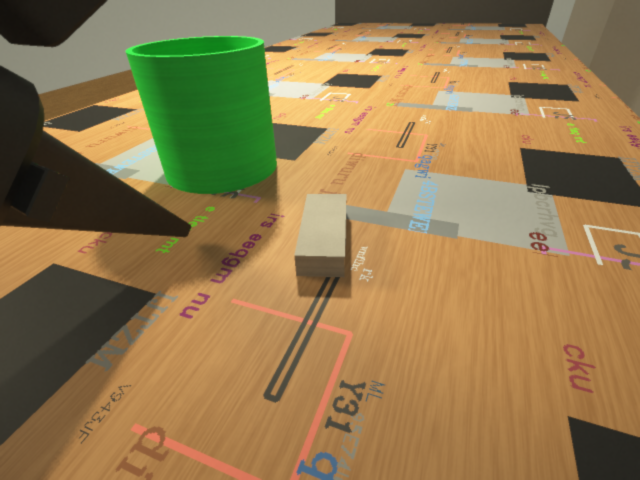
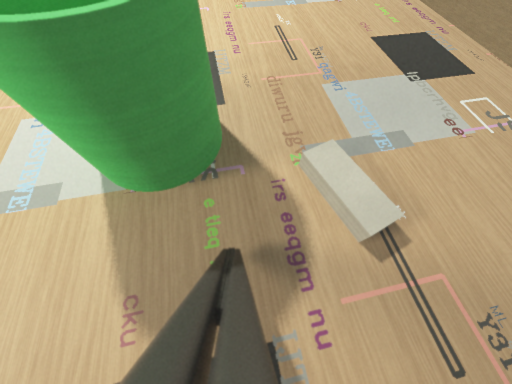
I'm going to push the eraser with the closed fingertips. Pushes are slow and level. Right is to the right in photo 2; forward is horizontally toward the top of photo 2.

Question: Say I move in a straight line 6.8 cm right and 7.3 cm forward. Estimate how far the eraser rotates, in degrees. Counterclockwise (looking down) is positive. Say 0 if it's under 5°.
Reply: -47

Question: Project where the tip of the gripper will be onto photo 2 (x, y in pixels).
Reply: (339, 143)
